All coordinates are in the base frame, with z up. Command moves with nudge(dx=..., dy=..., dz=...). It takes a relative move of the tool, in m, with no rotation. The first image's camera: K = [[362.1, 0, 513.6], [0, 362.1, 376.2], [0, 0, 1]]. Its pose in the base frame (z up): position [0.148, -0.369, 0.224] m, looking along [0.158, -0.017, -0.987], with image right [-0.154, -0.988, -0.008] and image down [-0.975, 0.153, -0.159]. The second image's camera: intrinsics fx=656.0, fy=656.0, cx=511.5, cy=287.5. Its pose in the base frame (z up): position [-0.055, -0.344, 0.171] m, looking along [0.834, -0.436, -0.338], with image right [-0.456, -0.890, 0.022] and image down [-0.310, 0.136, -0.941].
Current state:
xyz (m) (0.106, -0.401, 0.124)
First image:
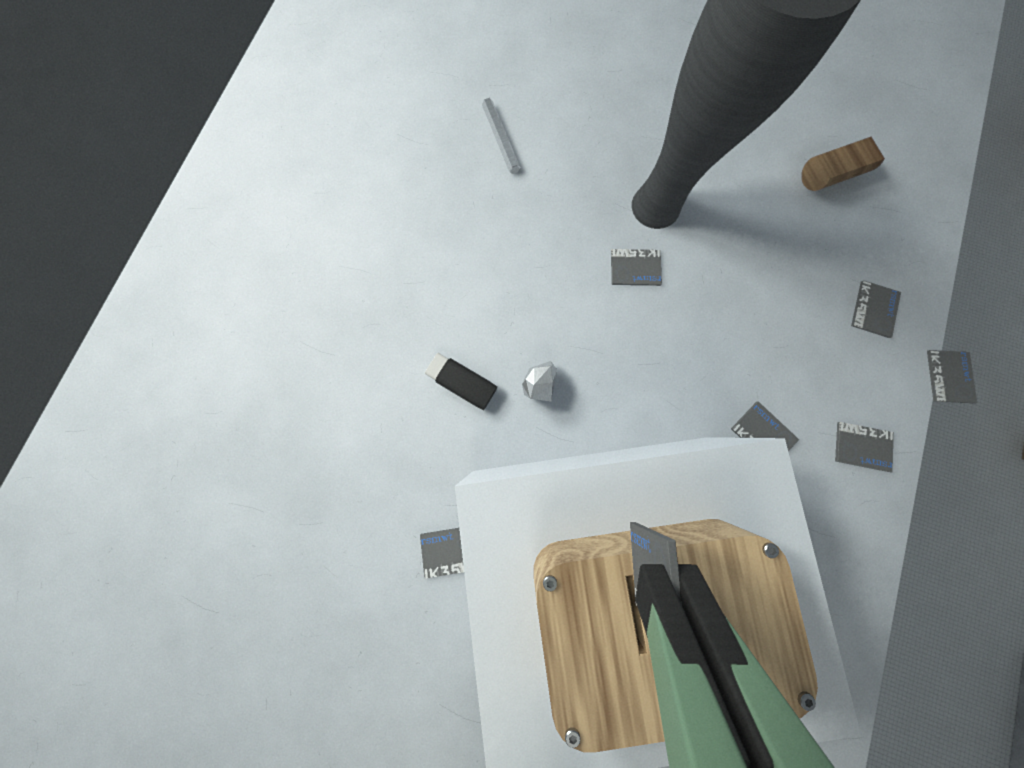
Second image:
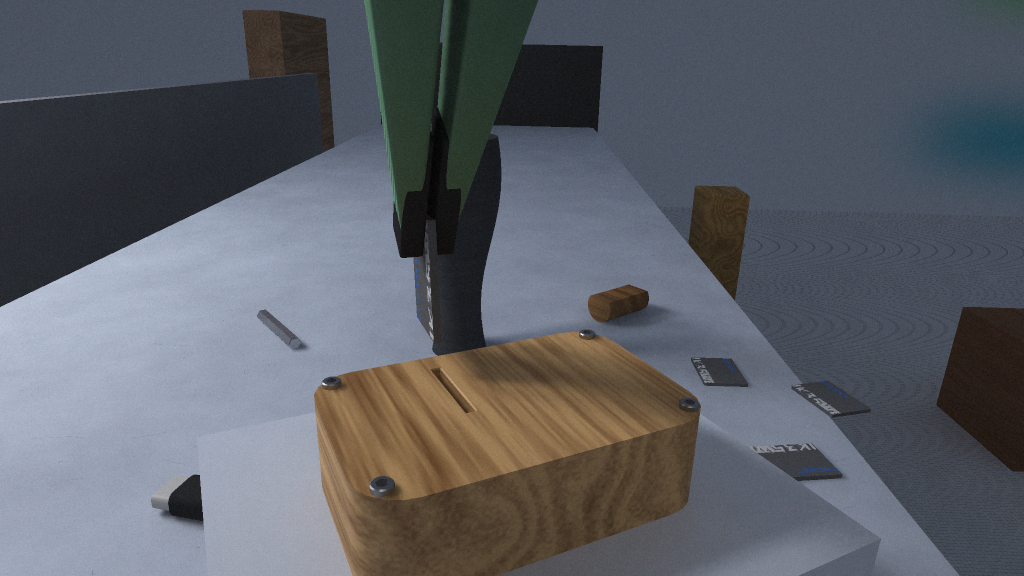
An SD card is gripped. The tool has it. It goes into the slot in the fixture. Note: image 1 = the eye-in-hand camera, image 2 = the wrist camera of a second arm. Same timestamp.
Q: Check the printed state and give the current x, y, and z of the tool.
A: (0.106, -0.401, 0.124)
